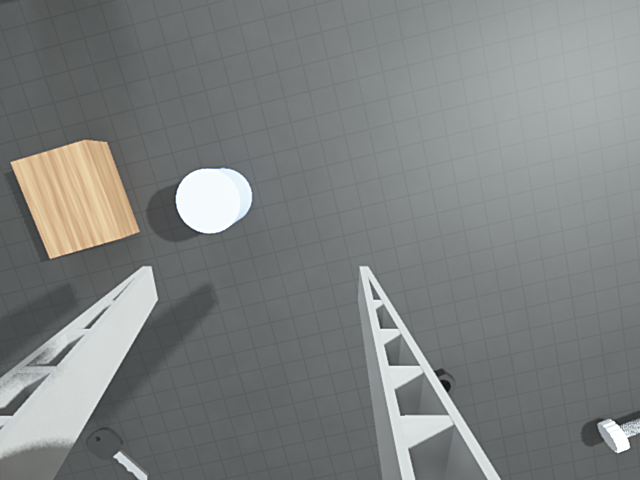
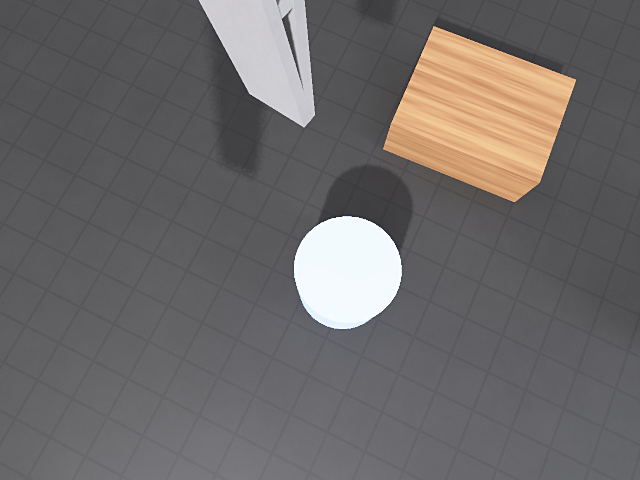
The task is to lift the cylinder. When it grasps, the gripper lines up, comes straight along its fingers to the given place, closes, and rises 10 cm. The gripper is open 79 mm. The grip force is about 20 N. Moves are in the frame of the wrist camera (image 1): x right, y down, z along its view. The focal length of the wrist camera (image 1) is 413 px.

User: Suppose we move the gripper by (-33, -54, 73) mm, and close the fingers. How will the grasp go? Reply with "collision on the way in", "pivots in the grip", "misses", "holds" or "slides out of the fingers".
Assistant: holds
